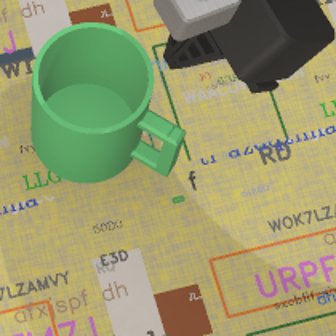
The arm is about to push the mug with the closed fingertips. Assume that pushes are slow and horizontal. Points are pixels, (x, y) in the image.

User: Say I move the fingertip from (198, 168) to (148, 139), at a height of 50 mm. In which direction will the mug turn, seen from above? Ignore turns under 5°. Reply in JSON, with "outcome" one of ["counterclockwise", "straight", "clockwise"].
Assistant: {"outcome": "straight"}
